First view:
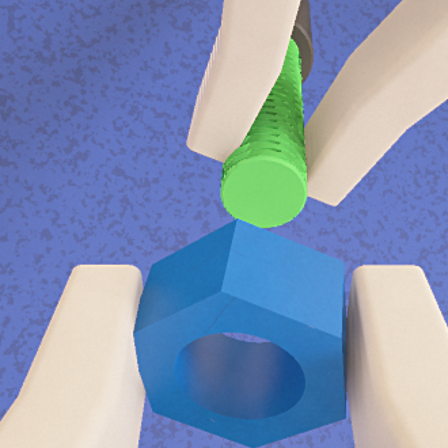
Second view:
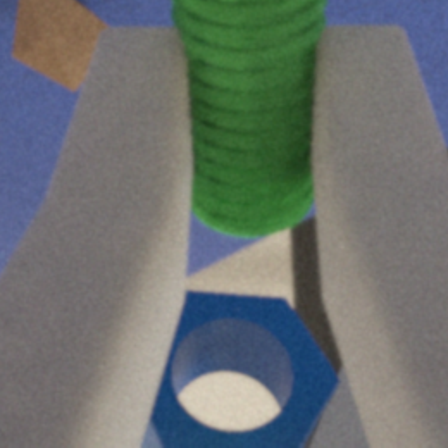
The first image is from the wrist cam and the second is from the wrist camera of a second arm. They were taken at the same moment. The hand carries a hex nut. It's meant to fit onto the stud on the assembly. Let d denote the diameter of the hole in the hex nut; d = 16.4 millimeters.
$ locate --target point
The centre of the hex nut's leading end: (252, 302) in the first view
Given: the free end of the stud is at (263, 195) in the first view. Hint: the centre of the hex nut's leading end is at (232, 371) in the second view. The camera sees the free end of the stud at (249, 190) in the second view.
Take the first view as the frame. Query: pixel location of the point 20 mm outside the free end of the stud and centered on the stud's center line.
(261, 270)

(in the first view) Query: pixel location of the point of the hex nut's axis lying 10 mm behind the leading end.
(242, 356)

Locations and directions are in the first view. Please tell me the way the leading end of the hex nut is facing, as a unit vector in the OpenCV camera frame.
[0.15, -0.64, 0.75]

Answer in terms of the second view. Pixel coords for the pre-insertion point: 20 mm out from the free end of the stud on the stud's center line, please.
(250, 300)

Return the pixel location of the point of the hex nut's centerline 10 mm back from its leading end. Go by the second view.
(228, 410)

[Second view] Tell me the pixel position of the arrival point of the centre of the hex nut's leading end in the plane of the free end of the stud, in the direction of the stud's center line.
(228, 209)

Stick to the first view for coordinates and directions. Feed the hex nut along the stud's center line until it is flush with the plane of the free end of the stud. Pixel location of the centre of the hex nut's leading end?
(257, 177)

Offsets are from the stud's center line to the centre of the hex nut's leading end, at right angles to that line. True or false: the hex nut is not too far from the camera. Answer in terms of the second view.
True

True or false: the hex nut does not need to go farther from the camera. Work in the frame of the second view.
False

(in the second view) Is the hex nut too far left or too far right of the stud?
left

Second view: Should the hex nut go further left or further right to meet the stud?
right

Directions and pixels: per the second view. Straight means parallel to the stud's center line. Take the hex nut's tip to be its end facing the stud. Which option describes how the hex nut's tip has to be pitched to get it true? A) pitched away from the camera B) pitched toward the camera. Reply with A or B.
A

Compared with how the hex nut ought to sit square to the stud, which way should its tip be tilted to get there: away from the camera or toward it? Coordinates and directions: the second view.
Away from the camera

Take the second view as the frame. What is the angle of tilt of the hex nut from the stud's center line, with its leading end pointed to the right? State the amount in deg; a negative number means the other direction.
4
